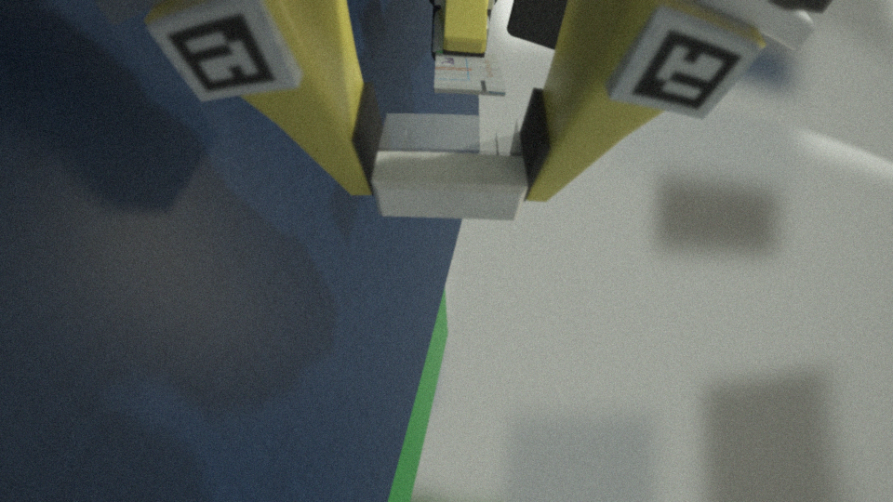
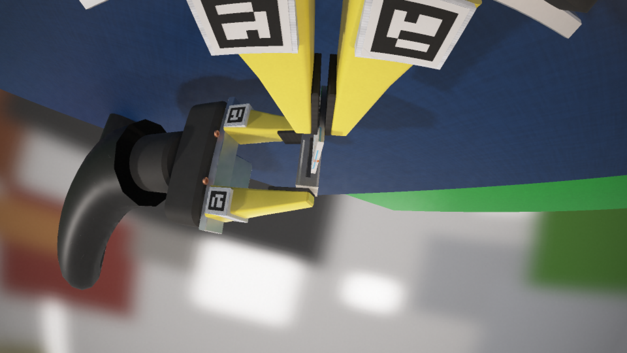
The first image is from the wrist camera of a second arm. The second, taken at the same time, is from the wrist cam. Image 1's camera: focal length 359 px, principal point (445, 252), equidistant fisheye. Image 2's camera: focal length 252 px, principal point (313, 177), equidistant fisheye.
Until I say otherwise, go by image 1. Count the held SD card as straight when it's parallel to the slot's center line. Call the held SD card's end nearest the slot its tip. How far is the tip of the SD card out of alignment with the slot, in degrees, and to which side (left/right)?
1.8 degrees, right

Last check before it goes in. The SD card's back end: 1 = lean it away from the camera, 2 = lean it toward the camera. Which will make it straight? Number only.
2

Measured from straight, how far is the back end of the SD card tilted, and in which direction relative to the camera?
3.5°, away from the camera

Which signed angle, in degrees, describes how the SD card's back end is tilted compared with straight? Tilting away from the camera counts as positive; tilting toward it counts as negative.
+3.5°

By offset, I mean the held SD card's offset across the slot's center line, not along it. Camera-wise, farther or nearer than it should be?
Farther

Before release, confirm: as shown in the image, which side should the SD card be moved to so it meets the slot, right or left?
Left
